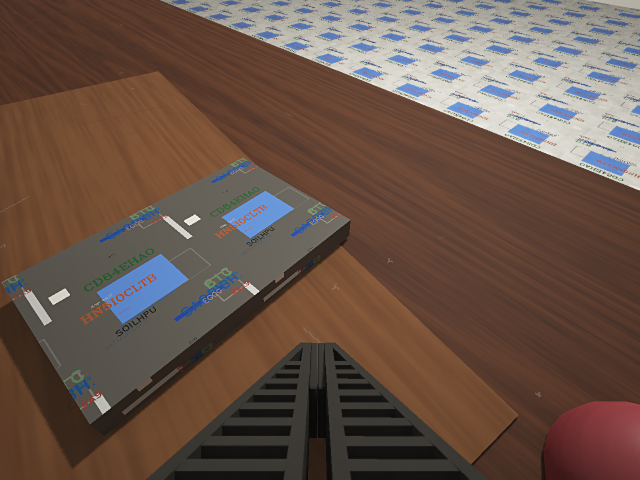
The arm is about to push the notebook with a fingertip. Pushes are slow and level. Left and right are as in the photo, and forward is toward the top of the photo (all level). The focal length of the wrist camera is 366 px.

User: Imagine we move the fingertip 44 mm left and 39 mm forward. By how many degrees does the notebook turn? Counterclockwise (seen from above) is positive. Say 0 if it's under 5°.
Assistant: 0

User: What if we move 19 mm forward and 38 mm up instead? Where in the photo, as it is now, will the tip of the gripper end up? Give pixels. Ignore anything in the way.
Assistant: (318, 260)
